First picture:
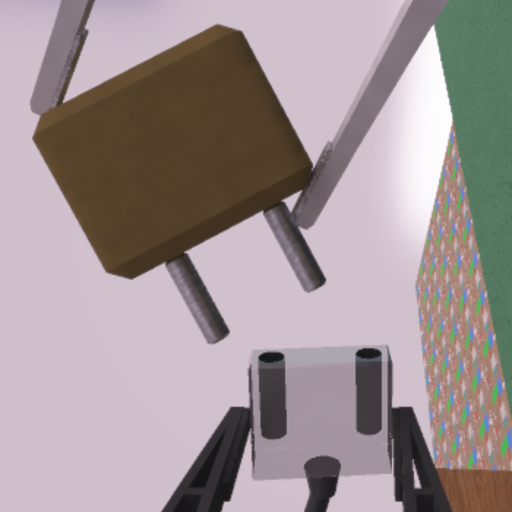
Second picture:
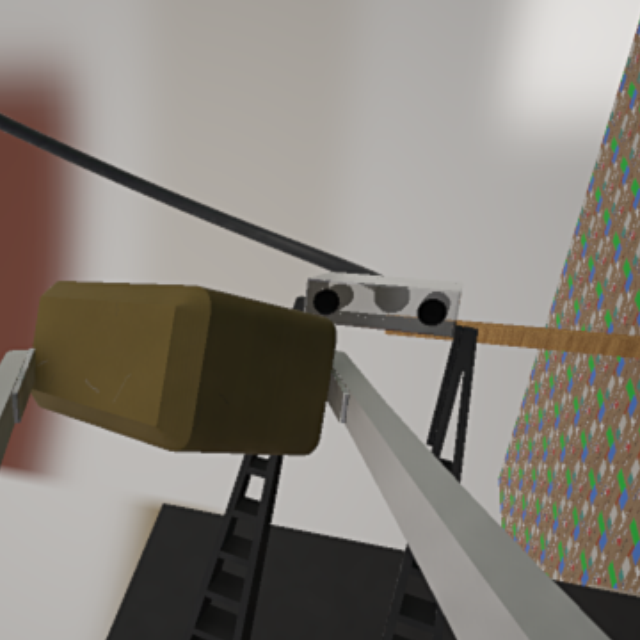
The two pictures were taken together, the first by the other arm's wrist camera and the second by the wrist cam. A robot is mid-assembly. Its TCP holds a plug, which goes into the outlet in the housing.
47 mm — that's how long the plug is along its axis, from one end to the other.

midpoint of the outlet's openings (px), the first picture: [320, 355]
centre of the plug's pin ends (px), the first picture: [268, 313]
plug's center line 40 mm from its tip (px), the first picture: [158, 110]
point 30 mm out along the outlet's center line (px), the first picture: [317, 206]
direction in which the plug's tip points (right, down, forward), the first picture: [0.47, 0.88, 0.06]
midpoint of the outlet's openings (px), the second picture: [377, 307]
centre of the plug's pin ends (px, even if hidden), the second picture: [305, 382]
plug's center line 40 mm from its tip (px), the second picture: [130, 358]
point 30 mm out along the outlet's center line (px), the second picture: [351, 327]
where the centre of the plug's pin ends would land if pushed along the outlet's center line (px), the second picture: [321, 368]
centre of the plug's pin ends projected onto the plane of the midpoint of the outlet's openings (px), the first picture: [271, 387]
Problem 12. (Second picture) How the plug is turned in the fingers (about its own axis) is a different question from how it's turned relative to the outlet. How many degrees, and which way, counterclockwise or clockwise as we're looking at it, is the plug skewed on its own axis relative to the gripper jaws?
14 degrees clockwise
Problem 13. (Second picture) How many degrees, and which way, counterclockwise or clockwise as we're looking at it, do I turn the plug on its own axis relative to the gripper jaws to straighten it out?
14 degrees counterclockwise
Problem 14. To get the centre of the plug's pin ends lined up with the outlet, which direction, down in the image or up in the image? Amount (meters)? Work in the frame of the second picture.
up, 0.0127 m
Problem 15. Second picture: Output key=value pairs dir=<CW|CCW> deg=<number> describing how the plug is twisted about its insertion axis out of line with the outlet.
dir=CCW deg=2
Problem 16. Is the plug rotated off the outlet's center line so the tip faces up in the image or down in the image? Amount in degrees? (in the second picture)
down, 13 degrees
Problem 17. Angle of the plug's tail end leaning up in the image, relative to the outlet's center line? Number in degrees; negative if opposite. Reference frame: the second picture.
13
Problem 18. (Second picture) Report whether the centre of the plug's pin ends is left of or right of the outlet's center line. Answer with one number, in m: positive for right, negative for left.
-0.0097
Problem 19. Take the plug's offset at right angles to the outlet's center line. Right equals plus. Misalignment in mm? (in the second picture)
-9.7 mm
